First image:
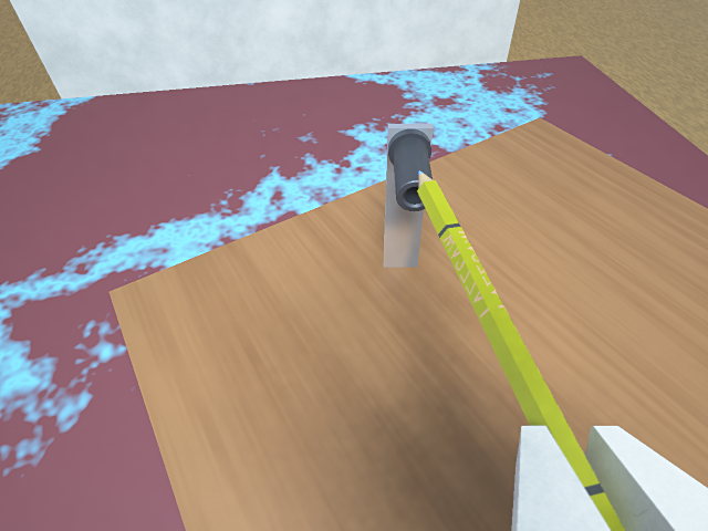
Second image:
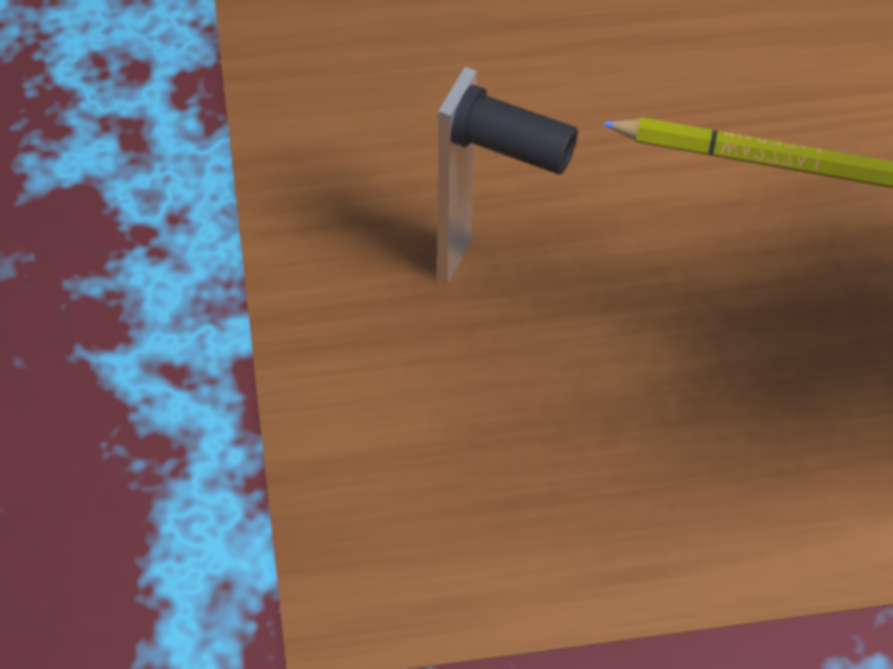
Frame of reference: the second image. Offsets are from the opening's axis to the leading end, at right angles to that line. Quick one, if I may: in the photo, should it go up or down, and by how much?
Down, 12.1 mm

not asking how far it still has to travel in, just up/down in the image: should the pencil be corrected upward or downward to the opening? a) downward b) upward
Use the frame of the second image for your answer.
a

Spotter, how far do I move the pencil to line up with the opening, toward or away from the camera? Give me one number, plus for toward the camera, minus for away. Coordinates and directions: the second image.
-16.9 mm

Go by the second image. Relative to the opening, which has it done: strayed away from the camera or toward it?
toward

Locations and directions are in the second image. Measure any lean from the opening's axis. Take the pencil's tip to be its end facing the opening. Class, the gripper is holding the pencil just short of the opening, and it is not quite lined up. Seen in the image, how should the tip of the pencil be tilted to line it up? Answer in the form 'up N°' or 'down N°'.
up 9.3°

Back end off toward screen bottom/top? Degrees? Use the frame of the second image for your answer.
Toward screen top, 9.3°

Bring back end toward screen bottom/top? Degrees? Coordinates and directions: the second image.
Toward screen bottom, 9.3°

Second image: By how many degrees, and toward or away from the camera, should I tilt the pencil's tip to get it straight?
7.9 degrees, away from the camera.
